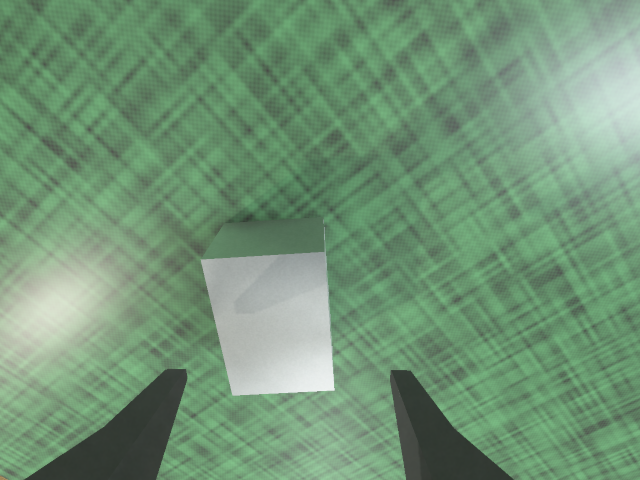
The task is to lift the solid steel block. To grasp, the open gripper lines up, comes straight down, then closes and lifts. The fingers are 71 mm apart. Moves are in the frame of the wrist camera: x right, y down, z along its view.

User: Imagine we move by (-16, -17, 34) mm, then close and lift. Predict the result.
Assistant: It's held firmly, and lifts cleanly.
